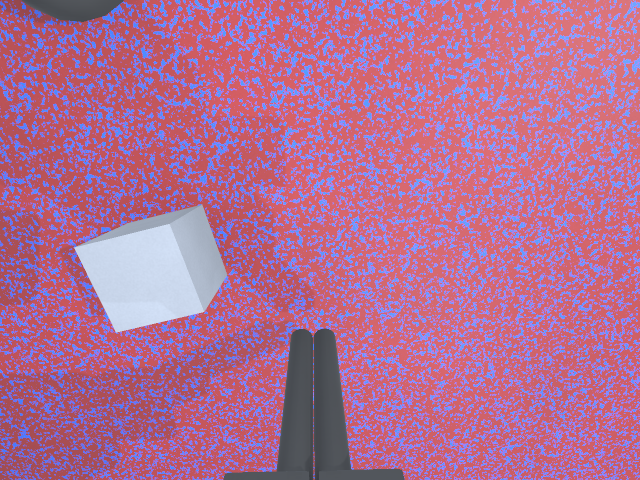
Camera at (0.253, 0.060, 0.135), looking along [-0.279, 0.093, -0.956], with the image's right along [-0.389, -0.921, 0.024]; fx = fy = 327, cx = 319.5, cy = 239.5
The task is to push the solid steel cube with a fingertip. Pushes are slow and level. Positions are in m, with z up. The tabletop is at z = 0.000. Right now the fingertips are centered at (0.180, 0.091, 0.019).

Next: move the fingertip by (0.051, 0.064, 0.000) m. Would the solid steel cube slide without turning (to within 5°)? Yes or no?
No

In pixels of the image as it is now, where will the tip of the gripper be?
(109, 294)

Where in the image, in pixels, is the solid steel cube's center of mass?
(162, 263)

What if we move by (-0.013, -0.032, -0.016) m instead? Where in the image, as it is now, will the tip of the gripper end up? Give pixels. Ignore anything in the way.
(388, 318)
